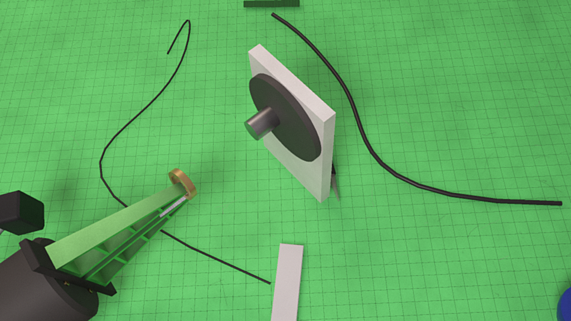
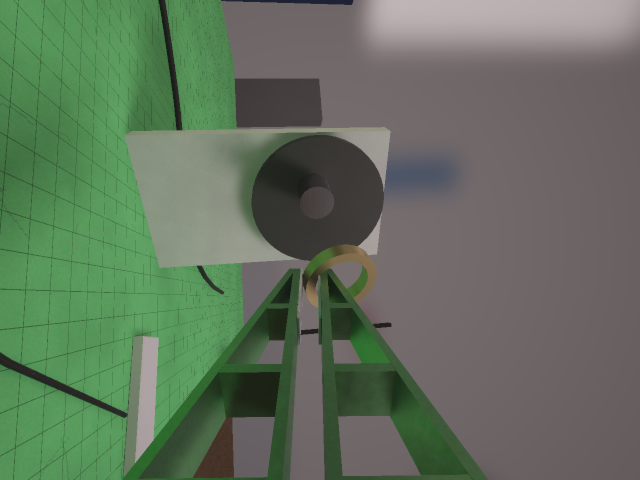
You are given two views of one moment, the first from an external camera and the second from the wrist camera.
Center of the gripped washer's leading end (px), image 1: [185, 181]
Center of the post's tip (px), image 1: [251, 131]
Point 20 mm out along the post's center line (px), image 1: [231, 146]
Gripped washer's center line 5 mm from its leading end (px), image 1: [180, 185]
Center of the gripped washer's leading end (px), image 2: [337, 273]
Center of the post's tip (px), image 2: [317, 203]
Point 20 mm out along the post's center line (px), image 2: [322, 219]
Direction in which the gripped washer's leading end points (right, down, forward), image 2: [-0.29, -0.56, 0.77]
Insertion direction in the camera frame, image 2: [-0.13, -0.49, 0.86]
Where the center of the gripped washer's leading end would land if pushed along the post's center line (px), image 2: [315, 204]
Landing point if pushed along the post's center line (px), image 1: [251, 132]

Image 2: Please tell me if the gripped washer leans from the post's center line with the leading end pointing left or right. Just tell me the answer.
Left

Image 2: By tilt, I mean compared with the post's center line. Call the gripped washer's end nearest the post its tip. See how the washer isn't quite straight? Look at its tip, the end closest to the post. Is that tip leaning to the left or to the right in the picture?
Left

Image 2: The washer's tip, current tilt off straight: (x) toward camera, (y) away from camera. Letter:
x

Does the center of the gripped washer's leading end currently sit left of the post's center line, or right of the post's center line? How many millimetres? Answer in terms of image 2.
Left, 1 mm

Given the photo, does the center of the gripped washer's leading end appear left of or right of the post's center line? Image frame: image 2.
Left

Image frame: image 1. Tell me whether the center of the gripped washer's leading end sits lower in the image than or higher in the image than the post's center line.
Lower

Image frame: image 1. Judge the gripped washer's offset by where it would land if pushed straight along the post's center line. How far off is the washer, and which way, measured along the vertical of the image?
1 mm toward the bottom
